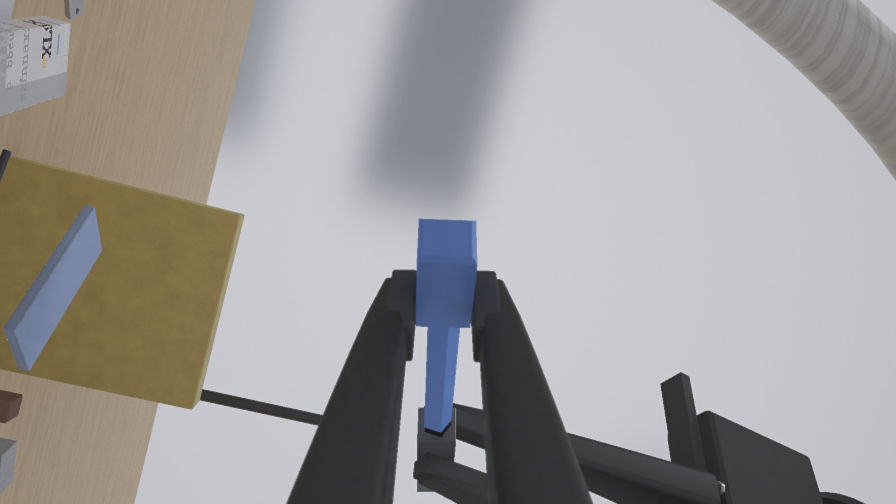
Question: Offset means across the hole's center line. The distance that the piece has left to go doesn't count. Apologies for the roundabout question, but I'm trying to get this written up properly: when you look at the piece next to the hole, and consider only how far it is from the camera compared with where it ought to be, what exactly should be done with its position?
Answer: Move it farther from the camera
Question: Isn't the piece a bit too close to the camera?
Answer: Yes
